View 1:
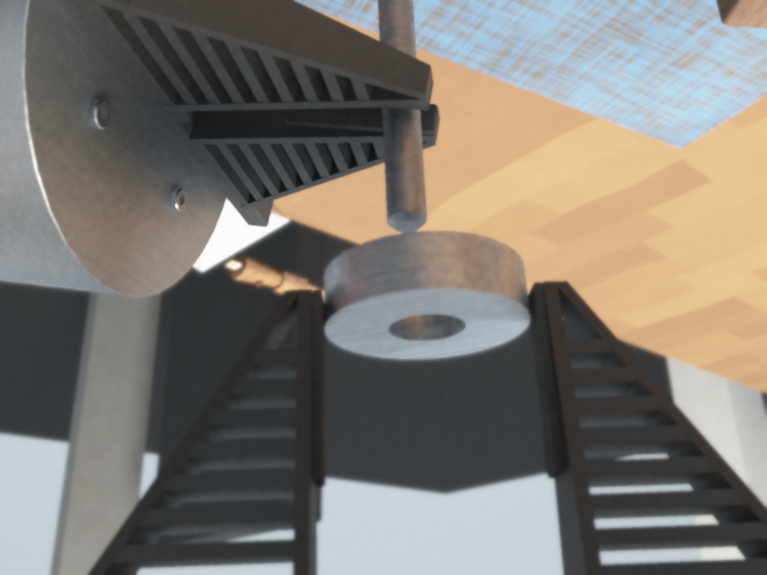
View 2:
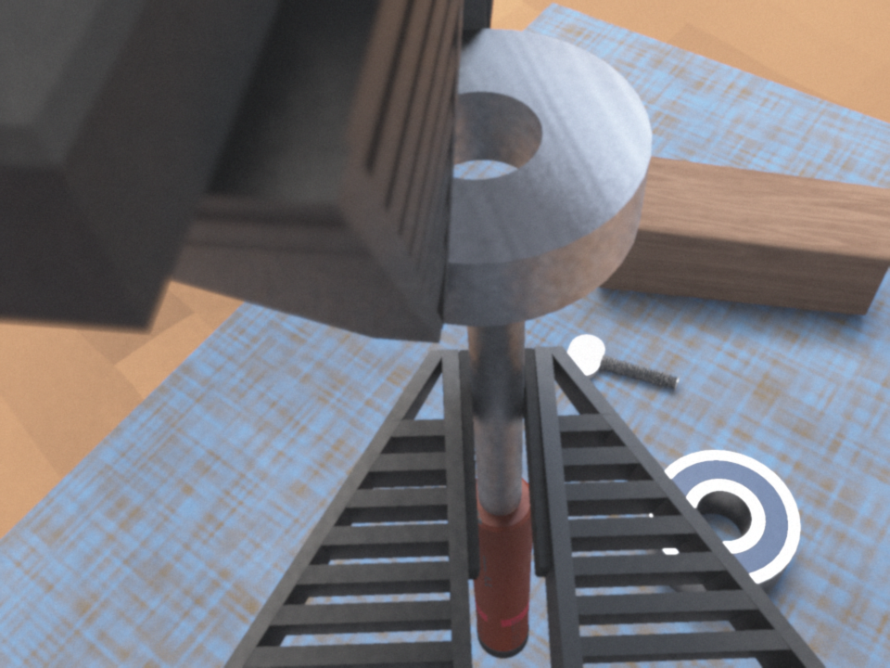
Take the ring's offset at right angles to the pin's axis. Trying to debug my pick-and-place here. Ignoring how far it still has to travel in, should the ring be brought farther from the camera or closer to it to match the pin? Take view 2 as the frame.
Closer

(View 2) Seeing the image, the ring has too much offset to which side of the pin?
The left

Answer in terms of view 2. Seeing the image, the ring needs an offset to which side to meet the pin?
The right

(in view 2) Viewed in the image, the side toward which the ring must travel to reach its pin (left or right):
Right
